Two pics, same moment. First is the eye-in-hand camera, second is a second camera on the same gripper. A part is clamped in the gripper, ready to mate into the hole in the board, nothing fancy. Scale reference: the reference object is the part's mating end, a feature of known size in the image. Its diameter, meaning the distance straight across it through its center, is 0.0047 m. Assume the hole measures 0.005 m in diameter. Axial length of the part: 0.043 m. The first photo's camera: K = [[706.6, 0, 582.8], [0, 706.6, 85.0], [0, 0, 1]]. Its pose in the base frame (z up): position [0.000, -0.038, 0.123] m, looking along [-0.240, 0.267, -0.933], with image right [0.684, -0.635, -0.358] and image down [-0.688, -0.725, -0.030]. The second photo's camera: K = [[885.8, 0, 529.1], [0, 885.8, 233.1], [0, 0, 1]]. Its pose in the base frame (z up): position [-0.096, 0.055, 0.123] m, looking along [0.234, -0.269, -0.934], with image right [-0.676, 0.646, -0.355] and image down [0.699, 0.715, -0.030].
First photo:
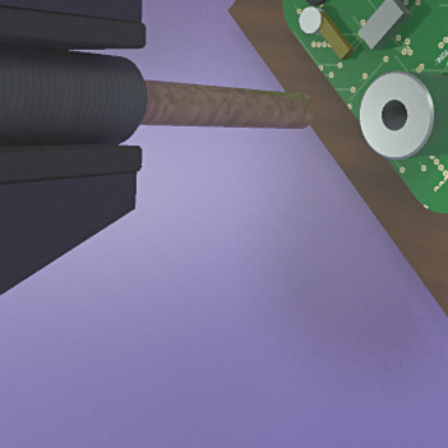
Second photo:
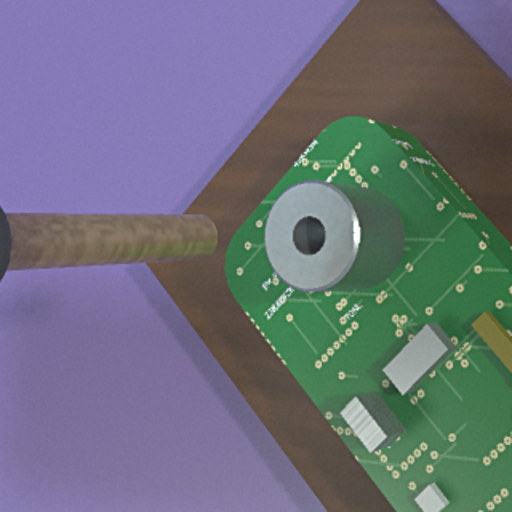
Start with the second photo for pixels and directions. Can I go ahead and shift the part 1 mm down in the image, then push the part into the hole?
Not yet. That move goes the wrong way. Swing the part's rear end 3 degrees up in the image, pivoting on its tip. Move the part 1 mm up in the image. Then slide it straight in.
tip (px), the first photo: (301, 111)
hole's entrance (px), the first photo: (394, 115)
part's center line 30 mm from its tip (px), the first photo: (68, 98)
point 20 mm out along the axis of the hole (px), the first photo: (302, 116)
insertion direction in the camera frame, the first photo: [0.36, 0.03, 0.93]
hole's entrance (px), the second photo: (309, 235)
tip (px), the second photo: (201, 236)
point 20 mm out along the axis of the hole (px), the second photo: (197, 230)
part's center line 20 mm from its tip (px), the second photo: (33, 241)
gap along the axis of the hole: 20 mm
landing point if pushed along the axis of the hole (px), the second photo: (311, 241)
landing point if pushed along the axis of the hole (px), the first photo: (392, 110)
